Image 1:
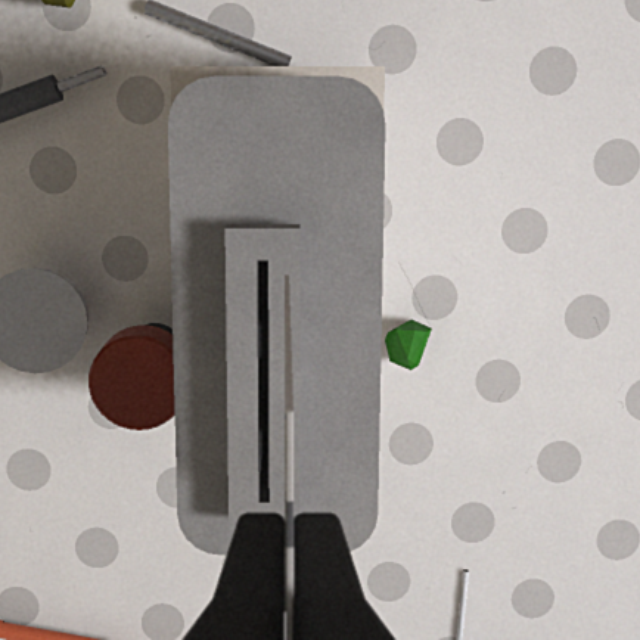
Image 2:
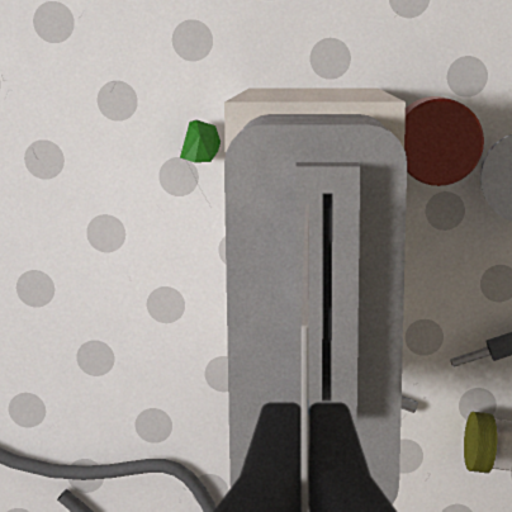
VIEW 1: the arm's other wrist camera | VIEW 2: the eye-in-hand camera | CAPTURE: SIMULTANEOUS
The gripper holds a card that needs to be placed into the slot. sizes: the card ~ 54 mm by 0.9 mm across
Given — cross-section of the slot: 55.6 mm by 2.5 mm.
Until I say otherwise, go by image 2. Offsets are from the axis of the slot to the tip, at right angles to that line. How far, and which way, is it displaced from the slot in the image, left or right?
5 mm left
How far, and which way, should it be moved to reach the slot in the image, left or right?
5 mm right
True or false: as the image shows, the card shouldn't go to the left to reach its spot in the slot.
True
